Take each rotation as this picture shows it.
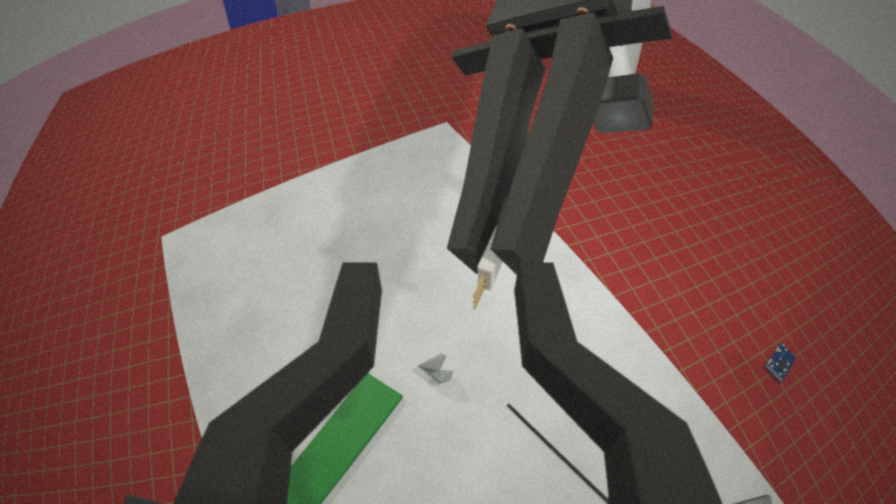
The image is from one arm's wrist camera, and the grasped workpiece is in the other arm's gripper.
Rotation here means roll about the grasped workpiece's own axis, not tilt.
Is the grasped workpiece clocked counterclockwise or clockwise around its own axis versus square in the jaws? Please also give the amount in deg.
Clockwise, 27.2°
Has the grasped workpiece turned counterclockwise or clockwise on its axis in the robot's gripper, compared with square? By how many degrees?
Clockwise, 27.2°
